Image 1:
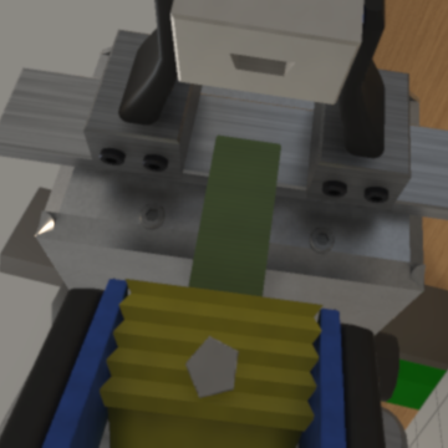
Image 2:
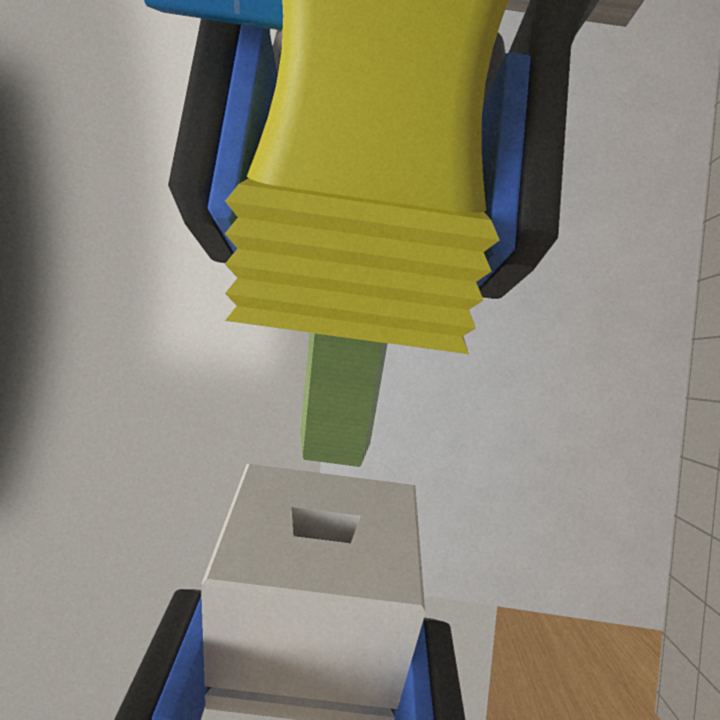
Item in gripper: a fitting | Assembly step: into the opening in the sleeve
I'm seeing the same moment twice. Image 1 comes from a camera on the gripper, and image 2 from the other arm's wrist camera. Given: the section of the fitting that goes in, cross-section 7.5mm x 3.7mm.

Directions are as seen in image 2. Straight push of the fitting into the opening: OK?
Yes. It's lined up and straight, so push it straight in.
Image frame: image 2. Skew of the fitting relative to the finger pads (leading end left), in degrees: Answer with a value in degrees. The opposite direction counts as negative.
0
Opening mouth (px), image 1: (261, 65)
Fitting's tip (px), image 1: (248, 144)
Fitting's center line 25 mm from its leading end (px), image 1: (209, 397)
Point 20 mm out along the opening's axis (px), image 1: (234, 230)
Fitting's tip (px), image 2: (333, 452)
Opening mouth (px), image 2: (324, 525)
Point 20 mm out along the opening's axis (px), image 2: (343, 371)
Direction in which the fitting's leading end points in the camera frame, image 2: [-0.13, 0.88, 0.47]
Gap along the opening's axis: 0.010 m
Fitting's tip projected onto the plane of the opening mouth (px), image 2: (324, 524)
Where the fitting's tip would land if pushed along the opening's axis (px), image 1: (261, 65)
